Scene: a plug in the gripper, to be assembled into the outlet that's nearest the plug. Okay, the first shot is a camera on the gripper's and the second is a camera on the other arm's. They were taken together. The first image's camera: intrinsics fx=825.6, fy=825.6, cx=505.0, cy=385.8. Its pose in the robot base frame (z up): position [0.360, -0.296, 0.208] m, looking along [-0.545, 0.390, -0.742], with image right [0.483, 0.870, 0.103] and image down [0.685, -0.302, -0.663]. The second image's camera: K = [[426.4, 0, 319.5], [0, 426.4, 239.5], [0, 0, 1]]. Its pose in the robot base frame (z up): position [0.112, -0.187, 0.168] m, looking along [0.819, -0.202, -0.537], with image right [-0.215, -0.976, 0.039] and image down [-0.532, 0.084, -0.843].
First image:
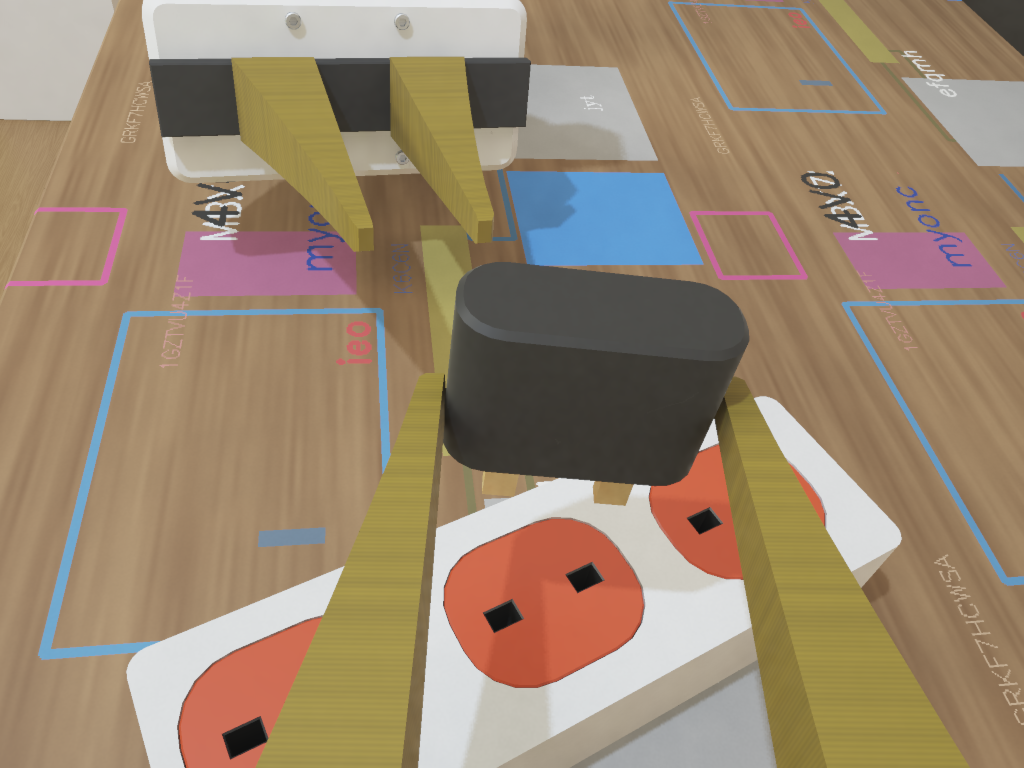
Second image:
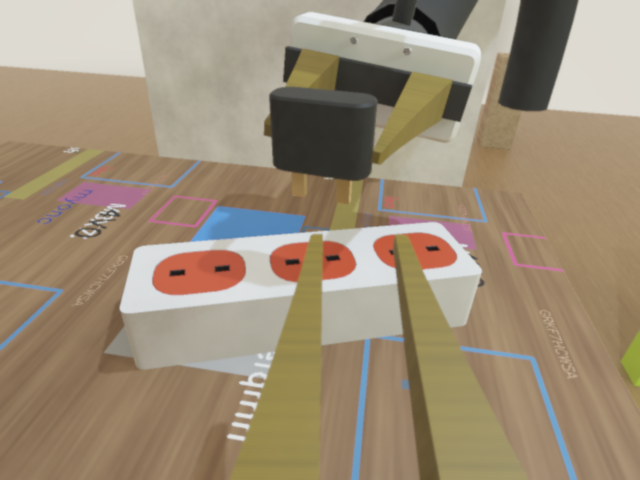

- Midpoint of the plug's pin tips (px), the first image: (553, 493)
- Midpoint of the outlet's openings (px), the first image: (545, 596)
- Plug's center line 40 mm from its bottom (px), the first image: (593, 346)
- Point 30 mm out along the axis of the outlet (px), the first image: (565, 525)
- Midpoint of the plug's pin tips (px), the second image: (321, 198)
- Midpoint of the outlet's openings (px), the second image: (312, 259)
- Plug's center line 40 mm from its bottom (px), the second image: (322, 115)
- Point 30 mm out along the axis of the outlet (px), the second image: (314, 210)
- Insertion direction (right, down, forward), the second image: [-0.04, 0.84, 0.54]
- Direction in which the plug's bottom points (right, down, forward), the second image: [-0.01, 0.83, 0.56]
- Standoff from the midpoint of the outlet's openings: 38 mm
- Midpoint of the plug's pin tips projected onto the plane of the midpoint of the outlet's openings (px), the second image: (318, 263)
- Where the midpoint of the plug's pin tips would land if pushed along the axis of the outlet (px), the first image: (529, 586)
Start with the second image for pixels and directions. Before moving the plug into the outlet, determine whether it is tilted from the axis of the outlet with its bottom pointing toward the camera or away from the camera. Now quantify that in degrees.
Away, 2°
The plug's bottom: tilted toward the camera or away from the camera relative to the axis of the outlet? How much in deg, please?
Away, 2°
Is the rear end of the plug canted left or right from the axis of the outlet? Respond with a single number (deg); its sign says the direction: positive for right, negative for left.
-2
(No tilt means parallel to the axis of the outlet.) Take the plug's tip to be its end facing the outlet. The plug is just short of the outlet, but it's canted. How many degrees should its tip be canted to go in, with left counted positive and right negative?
+2°
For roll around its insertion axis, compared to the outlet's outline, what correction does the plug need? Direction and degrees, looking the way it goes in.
Counterclockwise 30°
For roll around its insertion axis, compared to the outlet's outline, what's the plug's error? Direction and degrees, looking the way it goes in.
Clockwise 30°
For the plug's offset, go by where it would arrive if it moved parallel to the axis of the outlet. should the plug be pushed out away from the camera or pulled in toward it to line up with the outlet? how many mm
pushed out away from the camera, 3 mm
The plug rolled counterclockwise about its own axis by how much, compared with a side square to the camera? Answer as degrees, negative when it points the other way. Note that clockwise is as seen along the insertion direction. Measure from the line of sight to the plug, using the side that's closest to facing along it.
-17
